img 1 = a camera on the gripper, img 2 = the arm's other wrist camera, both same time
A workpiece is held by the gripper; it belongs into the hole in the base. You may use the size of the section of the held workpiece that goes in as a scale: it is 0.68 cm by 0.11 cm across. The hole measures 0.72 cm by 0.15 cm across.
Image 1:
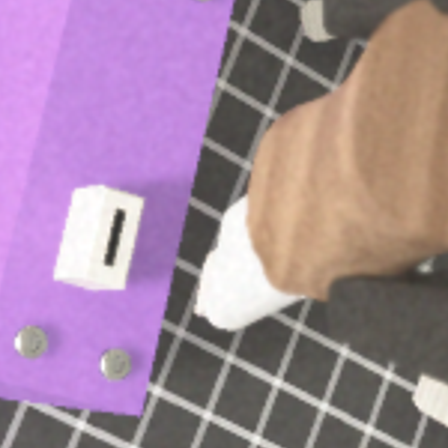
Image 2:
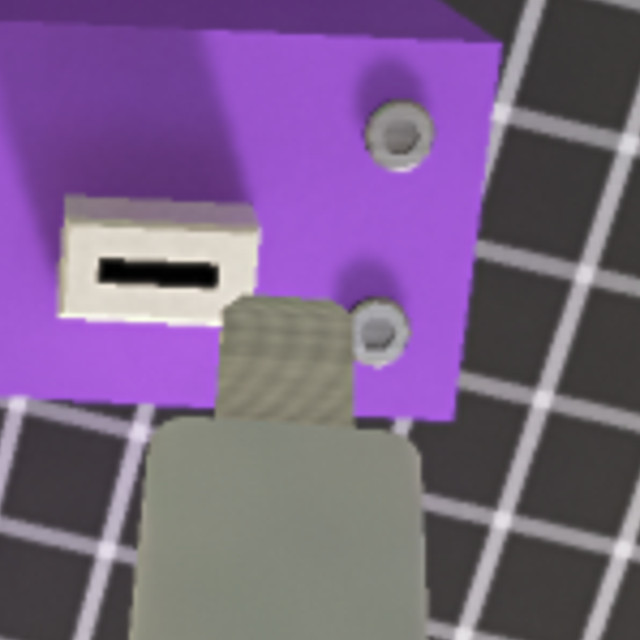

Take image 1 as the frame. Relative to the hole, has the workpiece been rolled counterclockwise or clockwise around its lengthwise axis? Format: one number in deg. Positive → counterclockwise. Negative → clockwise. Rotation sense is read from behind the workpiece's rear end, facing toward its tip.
0.0

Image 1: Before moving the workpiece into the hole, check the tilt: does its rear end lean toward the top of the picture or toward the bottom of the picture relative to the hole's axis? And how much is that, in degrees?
up, 8.1°

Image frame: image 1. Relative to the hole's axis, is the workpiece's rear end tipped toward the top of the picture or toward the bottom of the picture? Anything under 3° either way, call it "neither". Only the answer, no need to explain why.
up

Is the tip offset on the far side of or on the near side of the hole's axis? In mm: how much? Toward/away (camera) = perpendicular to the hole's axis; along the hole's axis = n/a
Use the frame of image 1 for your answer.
far side, 0.5 mm

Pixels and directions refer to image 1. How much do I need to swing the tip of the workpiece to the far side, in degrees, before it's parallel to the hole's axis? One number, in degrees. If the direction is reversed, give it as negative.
-16.4

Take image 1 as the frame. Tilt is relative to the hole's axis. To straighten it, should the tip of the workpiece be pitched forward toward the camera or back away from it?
The tip should be pitched forward toward the camera.

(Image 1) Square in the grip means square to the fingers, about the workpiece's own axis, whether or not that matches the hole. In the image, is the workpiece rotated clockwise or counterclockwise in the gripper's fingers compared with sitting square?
clockwise

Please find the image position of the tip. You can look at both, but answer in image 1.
[203, 288]

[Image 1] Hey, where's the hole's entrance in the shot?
[114, 237]

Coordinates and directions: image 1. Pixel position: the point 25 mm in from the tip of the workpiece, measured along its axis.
[258, 253]

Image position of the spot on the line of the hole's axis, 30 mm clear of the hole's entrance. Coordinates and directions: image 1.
[239, 227]

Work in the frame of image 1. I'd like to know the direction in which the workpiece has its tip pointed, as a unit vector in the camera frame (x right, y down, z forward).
[-0.22, 0.22, 0.95]

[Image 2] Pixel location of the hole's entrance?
[158, 273]

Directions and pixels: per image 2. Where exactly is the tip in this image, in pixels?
[287, 303]

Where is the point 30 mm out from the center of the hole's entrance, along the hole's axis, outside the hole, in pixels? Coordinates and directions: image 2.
[175, 380]

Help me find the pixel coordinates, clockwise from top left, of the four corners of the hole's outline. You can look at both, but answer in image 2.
[98, 257], [219, 263], [217, 289], [96, 283]

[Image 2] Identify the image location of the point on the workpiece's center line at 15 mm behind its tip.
[283, 454]

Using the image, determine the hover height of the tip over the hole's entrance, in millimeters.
20.5 mm

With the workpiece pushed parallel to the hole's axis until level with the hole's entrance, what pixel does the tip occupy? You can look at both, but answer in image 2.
[262, 238]

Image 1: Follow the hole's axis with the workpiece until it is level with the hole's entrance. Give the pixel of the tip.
[120, 289]

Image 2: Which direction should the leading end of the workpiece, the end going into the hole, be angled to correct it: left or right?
left

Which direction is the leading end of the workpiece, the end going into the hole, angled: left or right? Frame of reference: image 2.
right
